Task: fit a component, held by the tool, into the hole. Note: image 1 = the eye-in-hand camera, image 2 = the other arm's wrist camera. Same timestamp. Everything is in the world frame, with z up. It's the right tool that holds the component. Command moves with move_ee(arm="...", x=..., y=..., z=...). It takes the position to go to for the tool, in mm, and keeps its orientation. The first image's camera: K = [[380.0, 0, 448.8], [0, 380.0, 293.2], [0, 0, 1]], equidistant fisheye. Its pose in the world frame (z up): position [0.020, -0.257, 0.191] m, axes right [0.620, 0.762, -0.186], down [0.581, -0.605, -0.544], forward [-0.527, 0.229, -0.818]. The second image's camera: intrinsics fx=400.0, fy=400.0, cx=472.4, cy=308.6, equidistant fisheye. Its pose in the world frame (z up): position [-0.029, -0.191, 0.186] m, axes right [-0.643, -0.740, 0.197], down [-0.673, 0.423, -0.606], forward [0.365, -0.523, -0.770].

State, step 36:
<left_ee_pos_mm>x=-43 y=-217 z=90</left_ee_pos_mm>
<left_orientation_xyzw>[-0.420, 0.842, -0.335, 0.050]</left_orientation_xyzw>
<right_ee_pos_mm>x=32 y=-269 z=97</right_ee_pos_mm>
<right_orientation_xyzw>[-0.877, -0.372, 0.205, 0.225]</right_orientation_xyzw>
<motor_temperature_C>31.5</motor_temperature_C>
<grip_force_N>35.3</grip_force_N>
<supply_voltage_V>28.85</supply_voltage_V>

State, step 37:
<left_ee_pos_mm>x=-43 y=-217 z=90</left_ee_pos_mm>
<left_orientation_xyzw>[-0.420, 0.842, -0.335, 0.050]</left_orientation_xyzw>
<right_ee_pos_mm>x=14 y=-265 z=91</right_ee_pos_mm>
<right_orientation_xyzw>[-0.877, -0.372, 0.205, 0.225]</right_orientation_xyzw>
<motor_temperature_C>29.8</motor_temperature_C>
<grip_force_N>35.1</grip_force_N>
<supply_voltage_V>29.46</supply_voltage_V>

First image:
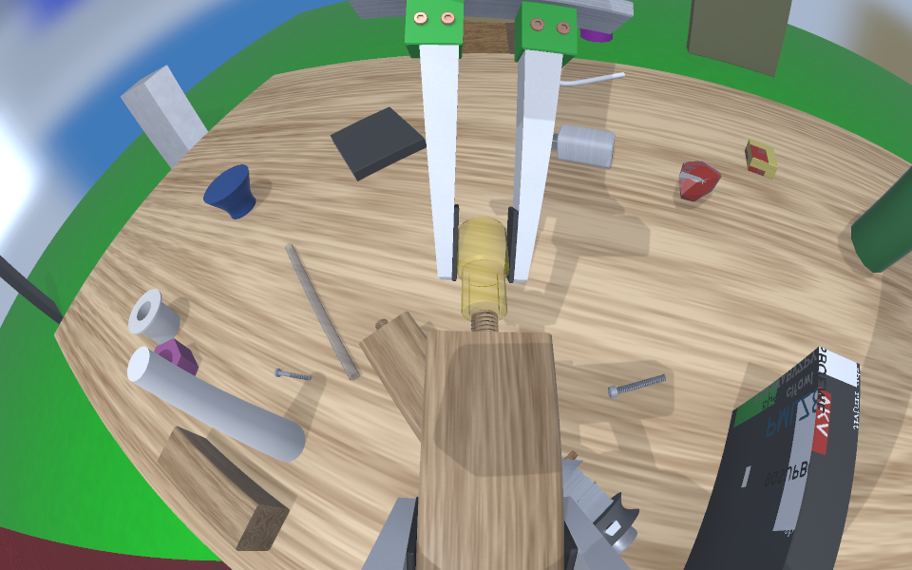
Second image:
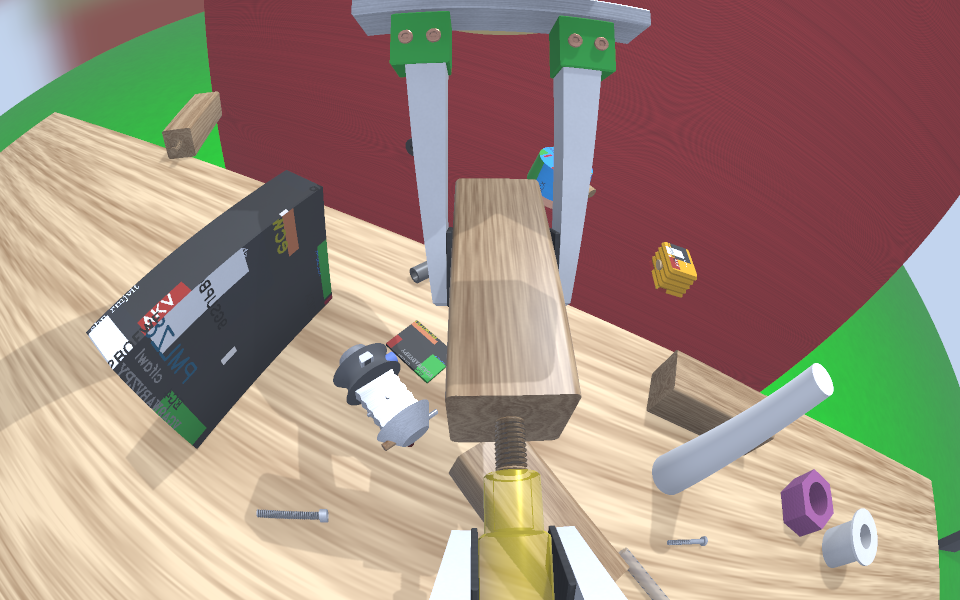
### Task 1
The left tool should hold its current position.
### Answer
move_ee(arm="left", x=-43, y=-217, z=90)
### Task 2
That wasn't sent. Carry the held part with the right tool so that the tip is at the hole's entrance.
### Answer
move_ee(arm="right", x=13, y=-264, z=91)
